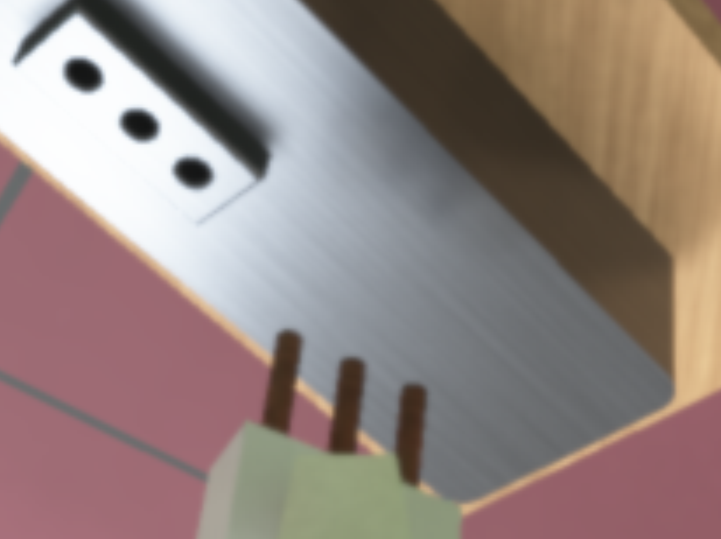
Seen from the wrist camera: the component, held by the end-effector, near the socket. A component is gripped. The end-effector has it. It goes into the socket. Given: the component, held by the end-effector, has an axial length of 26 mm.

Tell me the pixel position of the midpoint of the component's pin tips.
(352, 365)
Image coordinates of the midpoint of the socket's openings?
(139, 125)
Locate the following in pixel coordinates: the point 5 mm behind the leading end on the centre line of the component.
(346, 418)
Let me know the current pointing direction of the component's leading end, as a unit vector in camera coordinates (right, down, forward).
[0.07, -0.79, 0.61]
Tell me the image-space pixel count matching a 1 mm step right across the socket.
14.8
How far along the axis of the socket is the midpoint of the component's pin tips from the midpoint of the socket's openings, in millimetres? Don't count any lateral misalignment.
7 mm
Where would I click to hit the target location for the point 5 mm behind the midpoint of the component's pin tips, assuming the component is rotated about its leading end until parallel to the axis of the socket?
(343, 415)
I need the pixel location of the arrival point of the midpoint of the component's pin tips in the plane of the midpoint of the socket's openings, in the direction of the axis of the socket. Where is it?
(365, 298)
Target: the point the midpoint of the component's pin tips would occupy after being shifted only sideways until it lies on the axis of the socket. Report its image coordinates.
(116, 190)
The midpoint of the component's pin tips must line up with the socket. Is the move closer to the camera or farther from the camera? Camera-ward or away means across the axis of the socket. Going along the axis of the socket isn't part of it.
closer
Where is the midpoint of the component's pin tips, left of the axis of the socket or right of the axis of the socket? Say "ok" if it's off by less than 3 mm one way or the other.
right
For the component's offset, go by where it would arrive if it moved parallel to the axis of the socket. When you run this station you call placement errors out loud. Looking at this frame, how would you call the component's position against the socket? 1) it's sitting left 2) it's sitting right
2
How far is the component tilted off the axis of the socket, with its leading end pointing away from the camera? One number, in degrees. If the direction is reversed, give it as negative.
-3
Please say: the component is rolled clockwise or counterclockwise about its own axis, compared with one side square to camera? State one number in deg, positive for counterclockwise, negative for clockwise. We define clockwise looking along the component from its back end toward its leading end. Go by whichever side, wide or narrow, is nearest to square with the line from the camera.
-22
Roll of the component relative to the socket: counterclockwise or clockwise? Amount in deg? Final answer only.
counterclockwise, 19 degrees
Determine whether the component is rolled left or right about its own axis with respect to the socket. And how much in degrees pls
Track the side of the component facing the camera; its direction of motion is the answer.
left, 19 degrees
